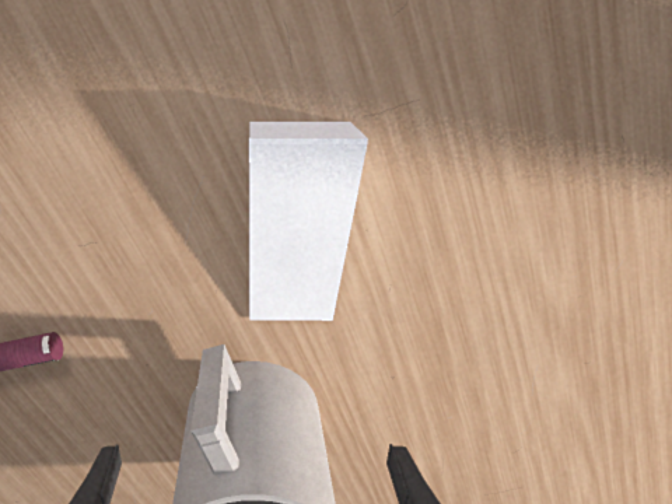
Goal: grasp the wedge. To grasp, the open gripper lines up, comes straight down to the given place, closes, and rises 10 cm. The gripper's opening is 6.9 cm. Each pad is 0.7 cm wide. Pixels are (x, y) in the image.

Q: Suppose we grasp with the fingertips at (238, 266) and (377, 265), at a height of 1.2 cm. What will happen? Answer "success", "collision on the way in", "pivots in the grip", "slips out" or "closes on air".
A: success
